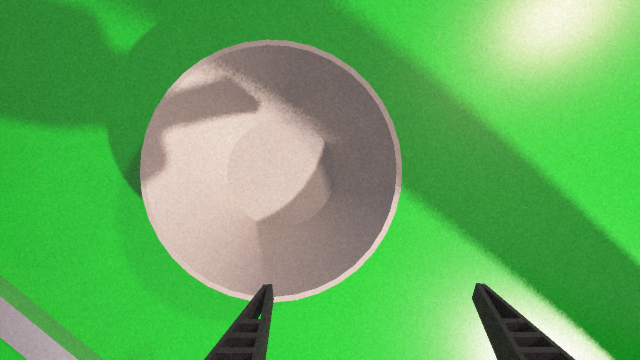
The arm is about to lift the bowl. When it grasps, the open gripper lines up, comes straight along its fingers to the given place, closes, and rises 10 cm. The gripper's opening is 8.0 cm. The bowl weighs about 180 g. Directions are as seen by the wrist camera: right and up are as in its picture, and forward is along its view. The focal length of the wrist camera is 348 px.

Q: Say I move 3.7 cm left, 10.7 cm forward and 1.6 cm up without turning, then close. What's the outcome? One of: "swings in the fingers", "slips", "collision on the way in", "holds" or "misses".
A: collision on the way in

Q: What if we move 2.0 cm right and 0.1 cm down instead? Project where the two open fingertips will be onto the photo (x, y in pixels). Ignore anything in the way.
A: [324, 293] and [525, 292]

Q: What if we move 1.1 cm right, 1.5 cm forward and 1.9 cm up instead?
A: [301, 237] and [483, 236]

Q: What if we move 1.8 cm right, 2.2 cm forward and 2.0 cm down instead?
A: [318, 320] and [492, 320]

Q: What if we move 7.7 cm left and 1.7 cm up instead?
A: [80, 250] and [279, 249]

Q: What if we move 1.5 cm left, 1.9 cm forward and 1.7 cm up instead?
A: [245, 240] and [421, 239]

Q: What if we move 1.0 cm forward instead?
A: [276, 284] and [463, 283]

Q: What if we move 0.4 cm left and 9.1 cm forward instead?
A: [285, 247] and [406, 246]

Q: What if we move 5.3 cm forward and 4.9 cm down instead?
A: [285, 349] and [431, 349]
